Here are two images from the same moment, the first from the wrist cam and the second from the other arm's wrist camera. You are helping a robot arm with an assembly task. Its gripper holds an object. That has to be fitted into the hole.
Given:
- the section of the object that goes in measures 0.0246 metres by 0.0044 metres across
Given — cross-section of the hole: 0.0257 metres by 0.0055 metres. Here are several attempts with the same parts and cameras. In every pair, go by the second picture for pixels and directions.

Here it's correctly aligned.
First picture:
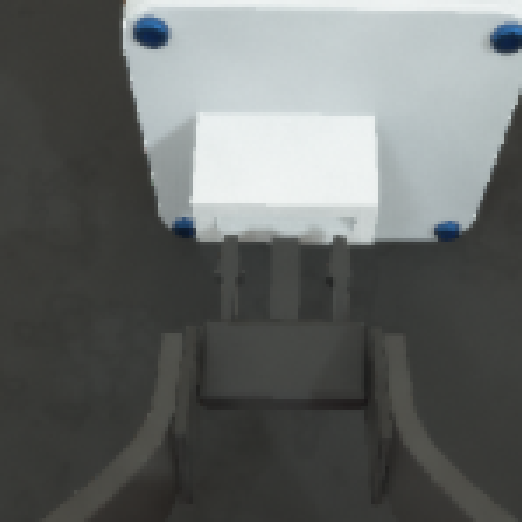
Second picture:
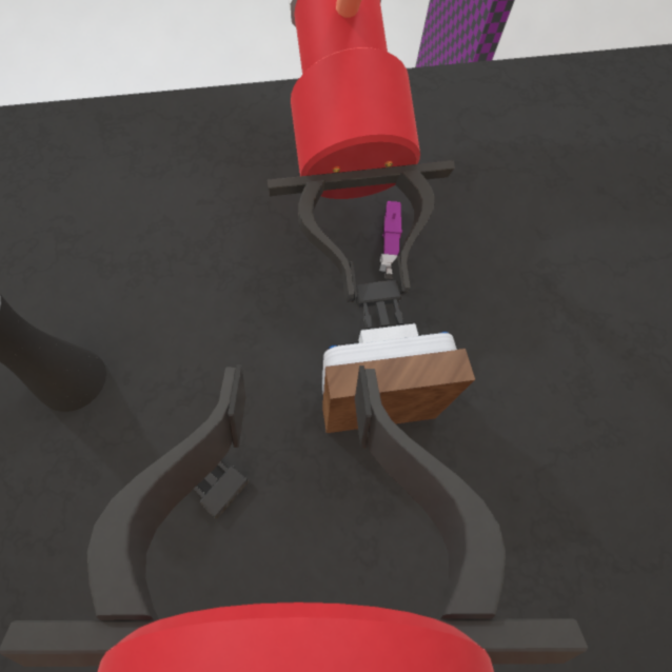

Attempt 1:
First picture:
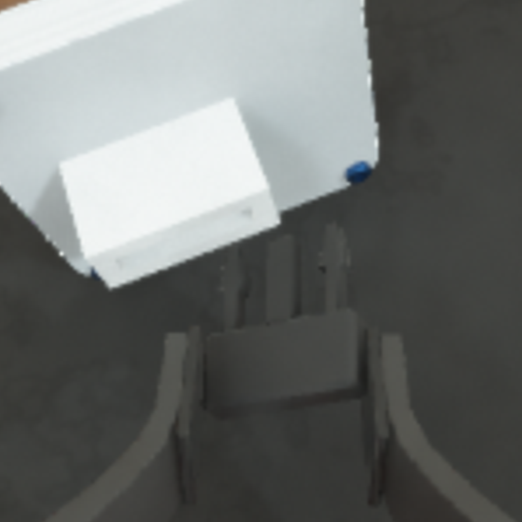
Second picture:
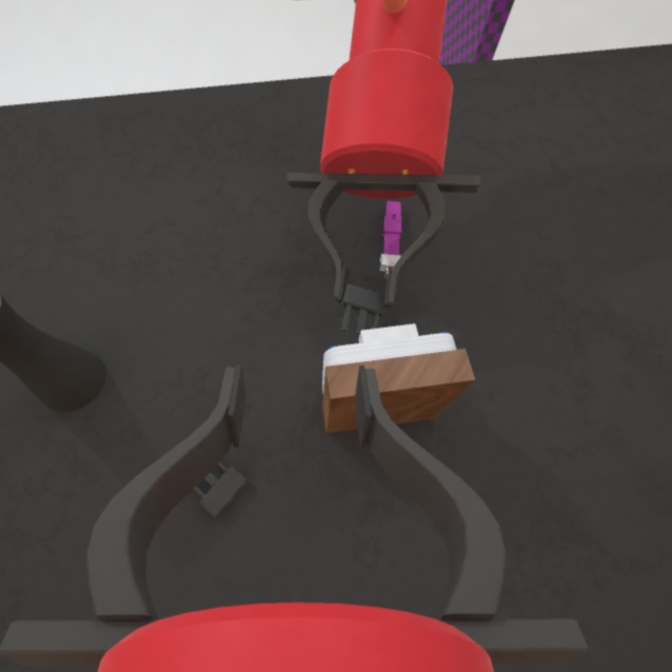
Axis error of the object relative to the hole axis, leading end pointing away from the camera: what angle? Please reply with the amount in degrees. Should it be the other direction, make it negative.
1
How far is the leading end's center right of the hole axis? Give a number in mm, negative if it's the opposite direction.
-17
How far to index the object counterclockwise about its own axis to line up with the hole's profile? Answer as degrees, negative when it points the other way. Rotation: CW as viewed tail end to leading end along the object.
-15
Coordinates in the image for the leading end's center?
(358,334)
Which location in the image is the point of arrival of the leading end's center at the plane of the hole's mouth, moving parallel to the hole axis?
(359,340)
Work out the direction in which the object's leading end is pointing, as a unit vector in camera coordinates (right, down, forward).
[-0.19, 0.92, -0.33]
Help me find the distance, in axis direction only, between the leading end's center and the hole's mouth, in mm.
4 mm

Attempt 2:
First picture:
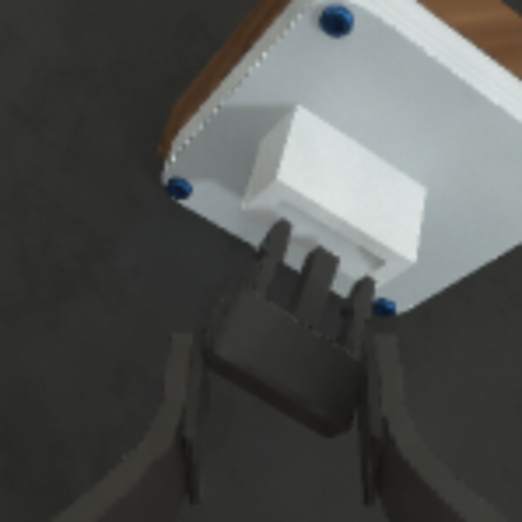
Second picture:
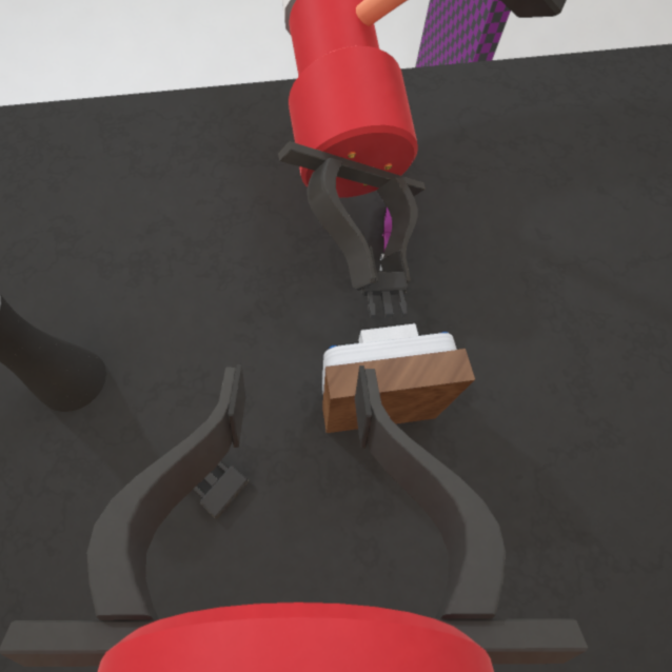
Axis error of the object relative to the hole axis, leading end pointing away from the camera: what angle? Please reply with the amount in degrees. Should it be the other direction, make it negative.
-4
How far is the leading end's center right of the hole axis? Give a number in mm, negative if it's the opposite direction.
4
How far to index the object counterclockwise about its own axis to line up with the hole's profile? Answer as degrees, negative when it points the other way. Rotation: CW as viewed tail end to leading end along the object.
-1
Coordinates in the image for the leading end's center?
(388,316)
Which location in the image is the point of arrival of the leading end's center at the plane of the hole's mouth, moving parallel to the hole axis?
(391,328)
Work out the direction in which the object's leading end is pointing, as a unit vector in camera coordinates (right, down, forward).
[0.05, 0.89, -0.46]
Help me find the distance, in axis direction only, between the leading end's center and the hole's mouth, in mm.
9 mm

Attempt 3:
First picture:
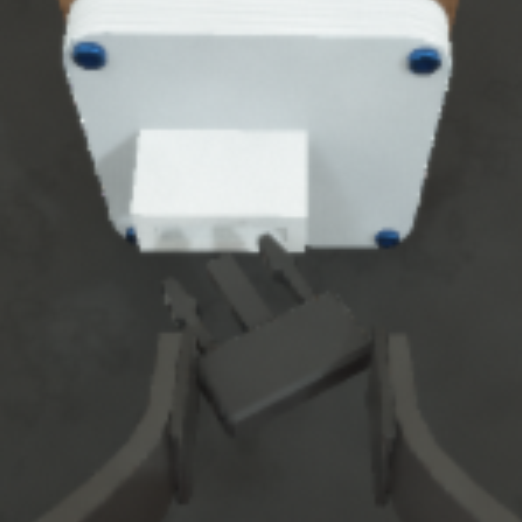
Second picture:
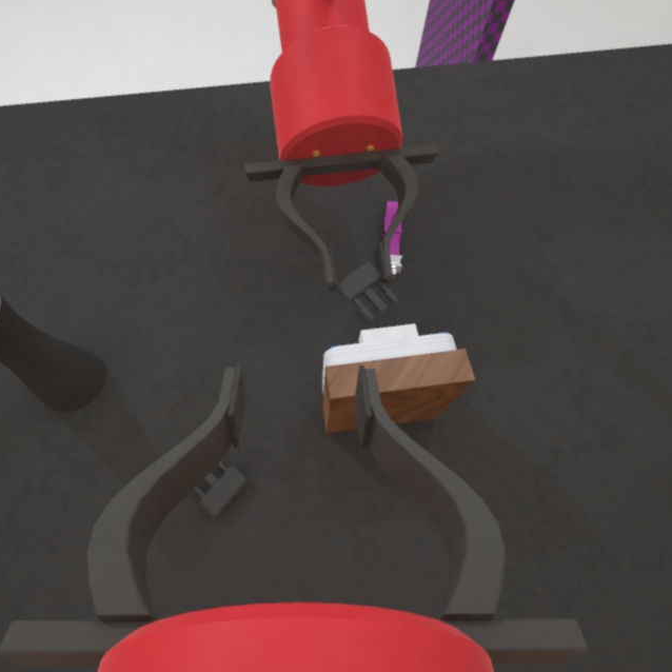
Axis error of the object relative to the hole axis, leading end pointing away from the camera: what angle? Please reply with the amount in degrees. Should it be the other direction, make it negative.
16
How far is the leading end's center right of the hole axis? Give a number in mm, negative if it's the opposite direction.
2
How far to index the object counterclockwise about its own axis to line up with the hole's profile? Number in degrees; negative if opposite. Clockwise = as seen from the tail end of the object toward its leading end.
0
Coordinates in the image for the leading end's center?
(384,311)
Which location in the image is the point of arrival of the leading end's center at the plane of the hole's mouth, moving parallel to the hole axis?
(388,326)
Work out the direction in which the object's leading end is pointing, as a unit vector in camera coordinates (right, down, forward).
[0.62, 0.76, -0.22]
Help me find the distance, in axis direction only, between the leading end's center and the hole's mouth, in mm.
11 mm
